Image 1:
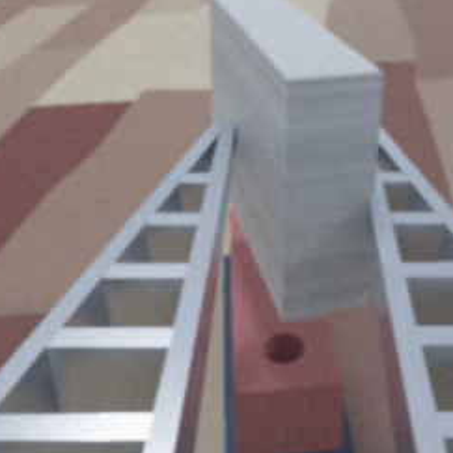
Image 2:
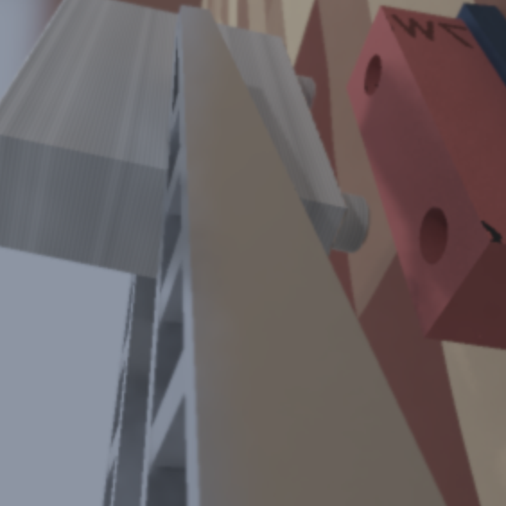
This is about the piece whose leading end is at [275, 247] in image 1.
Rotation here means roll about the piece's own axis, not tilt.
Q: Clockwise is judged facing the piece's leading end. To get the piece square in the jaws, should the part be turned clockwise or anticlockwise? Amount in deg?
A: anticlockwise, 18°

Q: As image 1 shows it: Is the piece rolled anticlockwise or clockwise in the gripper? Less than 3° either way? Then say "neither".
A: anticlockwise

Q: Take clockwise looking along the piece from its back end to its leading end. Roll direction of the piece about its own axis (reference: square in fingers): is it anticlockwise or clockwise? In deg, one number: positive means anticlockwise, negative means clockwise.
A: 18

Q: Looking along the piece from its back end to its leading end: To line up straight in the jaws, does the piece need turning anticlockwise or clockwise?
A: clockwise
